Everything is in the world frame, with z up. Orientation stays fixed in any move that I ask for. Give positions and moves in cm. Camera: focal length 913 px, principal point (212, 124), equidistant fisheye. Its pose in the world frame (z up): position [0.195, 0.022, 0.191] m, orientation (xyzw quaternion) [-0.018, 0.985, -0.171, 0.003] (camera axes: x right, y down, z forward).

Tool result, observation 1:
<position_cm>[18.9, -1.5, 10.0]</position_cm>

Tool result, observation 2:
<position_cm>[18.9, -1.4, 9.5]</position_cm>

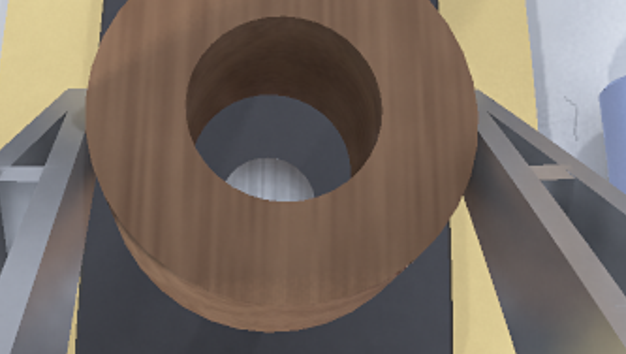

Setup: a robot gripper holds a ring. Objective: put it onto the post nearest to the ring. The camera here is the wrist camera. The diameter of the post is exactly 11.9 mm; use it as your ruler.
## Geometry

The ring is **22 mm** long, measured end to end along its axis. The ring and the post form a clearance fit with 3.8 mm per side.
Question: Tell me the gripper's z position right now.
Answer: 9.5 cm
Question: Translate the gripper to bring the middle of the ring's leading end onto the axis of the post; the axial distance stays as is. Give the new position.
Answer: [18.9, -1.1, 9.5]
